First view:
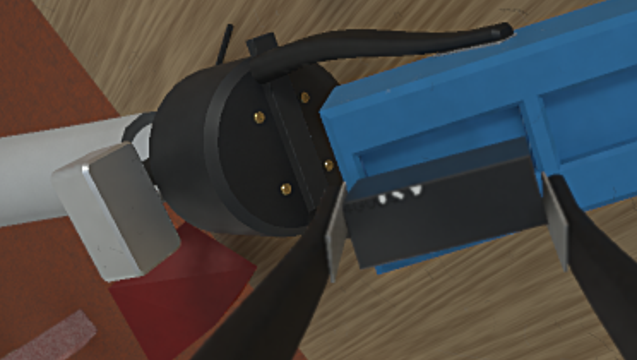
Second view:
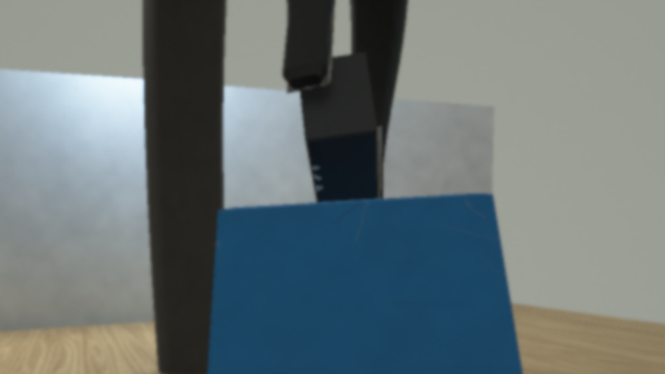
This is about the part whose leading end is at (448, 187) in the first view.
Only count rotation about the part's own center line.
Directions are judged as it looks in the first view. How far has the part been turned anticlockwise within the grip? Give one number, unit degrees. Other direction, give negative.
+13
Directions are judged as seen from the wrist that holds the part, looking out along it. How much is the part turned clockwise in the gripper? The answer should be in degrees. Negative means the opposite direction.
-13
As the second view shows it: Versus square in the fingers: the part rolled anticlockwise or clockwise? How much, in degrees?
Clockwise, 13°
